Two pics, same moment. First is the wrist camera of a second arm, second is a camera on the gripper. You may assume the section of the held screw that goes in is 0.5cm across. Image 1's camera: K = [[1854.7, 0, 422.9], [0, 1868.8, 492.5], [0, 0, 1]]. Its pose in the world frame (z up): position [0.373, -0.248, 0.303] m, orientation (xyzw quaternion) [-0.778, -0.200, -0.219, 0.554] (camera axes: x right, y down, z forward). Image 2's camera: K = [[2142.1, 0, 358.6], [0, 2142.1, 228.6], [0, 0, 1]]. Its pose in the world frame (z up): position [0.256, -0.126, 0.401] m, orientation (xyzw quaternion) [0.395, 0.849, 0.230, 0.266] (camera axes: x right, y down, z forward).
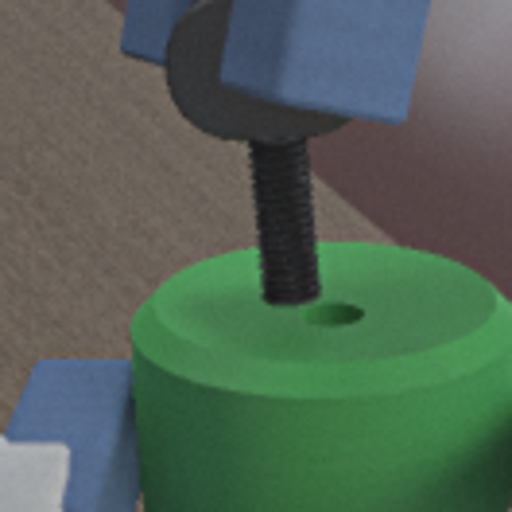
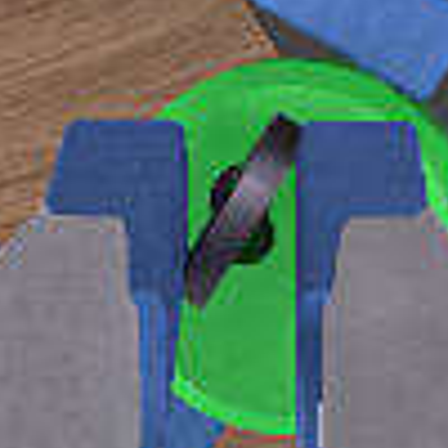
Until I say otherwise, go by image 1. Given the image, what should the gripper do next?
Tilt the held screw's back end 4 degrees to the right and 4 degrees nearer to the camera, pivoting on its tip. Move the held screw 3.3 mm to the right and 2.0 mm further from the camera. Then guide it straight in.
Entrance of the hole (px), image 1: (332, 314)
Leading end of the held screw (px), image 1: (292, 298)
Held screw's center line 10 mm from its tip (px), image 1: (280, 174)
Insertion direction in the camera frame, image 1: [-0.01, 0.90, 0.45]
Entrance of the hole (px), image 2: (245, 235)
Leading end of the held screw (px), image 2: (241, 193)
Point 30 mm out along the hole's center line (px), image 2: (204, 283)
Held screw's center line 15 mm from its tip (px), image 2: (238, 206)
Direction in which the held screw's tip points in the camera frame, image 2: [-0.04, -0.09, 1.00]
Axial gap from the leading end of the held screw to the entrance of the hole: 2.2 mm
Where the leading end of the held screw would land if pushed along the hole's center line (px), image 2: (243, 190)
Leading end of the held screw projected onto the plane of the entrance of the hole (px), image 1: (292, 323)
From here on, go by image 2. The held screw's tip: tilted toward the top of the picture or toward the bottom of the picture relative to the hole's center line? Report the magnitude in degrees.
1 degree down
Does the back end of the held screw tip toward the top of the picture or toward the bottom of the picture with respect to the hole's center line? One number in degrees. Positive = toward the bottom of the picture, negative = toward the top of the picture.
-1
